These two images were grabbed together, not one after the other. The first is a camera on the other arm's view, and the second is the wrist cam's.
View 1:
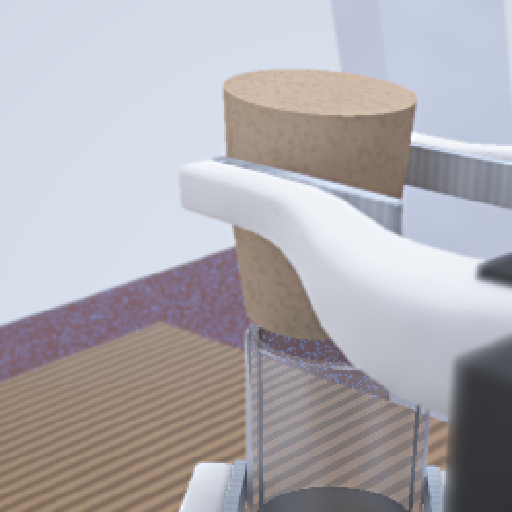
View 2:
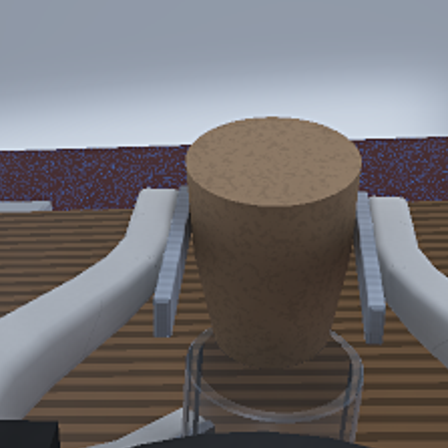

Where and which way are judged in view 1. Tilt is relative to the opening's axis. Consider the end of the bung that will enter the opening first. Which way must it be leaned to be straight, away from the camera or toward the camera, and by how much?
Toward the camera, 8°
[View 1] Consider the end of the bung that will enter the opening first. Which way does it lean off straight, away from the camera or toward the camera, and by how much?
Away from the camera, 8°
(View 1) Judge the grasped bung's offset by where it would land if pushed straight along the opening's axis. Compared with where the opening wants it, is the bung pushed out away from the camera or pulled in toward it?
Pushed out
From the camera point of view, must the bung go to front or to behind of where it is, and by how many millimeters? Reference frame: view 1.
To front, 4.3 mm
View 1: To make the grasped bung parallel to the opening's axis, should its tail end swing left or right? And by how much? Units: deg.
2° left
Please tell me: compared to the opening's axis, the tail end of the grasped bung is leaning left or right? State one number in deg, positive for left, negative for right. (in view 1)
-2
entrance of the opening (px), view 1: (341, 333)
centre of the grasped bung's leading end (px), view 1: (309, 310)
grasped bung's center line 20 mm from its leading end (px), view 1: (315, 197)
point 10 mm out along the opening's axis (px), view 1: (343, 275)
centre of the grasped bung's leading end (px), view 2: (271, 328)
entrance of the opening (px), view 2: (275, 362)
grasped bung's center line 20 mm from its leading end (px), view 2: (272, 239)
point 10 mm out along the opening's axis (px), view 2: (280, 314)
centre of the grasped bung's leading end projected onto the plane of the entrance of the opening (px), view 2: (270, 339)
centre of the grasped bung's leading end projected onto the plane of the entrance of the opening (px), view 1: (309, 324)
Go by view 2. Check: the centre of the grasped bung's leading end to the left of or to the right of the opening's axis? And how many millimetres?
1.3 mm left
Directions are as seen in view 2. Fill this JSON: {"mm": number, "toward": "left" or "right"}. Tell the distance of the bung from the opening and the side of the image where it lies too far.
{"mm": 1.3, "toward": "left"}
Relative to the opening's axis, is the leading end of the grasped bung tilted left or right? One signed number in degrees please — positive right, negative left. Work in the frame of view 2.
4
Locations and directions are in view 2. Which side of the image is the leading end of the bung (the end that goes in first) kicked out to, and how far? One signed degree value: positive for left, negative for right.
-4°
